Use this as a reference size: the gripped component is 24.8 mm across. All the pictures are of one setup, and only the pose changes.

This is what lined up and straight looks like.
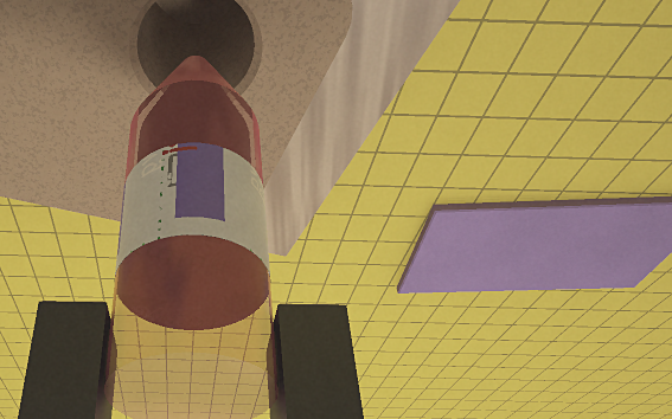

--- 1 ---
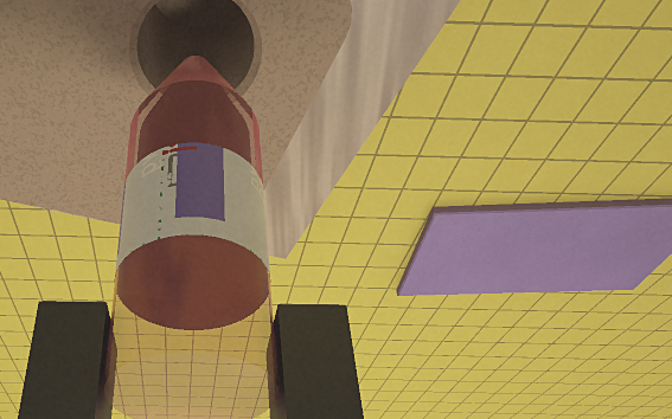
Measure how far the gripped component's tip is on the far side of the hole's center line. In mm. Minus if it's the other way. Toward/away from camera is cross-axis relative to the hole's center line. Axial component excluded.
0
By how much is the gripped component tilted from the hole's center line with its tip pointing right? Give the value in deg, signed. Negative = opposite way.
0
